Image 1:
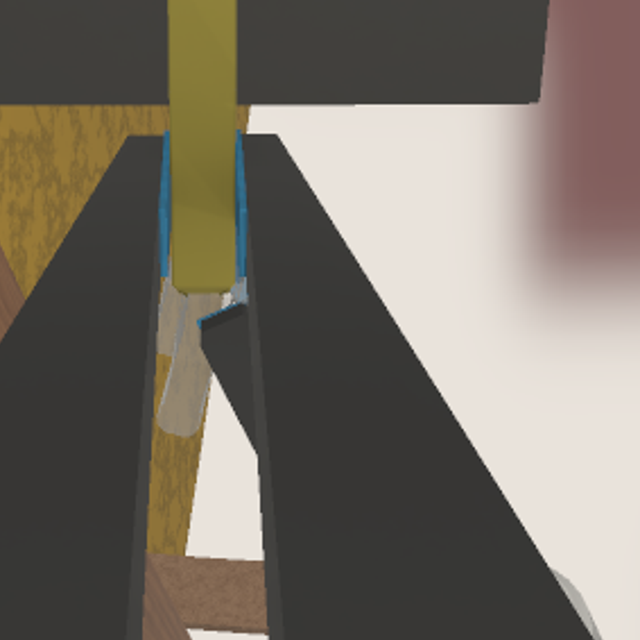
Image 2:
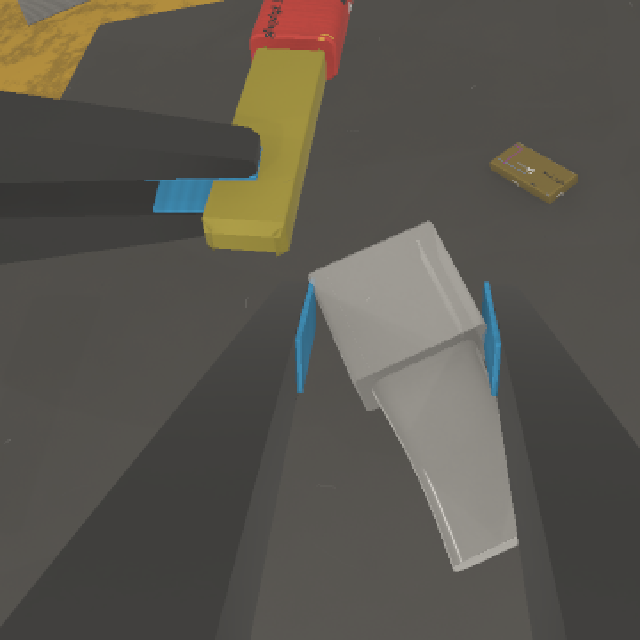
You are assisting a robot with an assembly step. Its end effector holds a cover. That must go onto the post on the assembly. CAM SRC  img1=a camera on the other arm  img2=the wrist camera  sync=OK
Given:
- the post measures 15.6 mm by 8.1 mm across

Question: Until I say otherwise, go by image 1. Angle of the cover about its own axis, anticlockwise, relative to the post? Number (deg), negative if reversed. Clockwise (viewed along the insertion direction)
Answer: 10
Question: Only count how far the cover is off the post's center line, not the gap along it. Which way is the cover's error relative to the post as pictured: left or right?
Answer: Right
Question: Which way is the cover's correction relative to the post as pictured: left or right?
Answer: Left
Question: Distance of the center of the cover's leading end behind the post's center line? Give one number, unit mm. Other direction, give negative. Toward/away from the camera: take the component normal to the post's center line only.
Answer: 25
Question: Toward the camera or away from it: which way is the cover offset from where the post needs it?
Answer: Away
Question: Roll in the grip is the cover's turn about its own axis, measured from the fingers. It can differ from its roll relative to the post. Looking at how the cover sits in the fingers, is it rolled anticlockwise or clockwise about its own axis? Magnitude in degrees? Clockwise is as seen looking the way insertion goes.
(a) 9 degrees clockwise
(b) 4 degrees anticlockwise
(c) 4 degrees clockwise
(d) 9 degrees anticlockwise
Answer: d
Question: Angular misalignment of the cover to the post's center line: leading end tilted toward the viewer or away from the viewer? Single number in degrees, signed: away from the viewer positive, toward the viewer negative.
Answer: -28
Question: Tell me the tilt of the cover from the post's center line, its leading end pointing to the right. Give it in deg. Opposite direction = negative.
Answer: 8
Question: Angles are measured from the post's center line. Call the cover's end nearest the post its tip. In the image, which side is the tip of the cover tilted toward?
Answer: Right
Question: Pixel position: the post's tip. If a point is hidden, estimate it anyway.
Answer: (203, 273)
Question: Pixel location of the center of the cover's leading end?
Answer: (225, 237)
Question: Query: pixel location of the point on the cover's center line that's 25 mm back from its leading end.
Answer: (204, 321)
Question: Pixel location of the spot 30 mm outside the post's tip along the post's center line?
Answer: (204, 452)
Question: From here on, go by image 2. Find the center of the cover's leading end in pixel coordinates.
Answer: (375, 266)
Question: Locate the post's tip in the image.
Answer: (243, 243)
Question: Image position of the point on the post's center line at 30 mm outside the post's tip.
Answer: (208, 382)
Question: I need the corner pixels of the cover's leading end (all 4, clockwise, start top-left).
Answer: (305, 273), (430, 218), (438, 260), (324, 311)
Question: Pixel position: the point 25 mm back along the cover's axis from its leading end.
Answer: (435, 391)
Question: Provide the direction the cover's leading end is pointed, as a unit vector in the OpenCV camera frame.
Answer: [-0.39, -0.76, 0.51]
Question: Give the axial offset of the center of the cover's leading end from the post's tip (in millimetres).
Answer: 6
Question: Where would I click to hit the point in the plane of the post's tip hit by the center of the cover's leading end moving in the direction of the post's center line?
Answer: (378, 239)
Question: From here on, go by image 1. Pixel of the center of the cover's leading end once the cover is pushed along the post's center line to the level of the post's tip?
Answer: (225, 200)
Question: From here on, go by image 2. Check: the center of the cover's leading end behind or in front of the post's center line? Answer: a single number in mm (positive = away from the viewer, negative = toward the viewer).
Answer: -8
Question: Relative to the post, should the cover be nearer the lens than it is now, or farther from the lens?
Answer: Farther
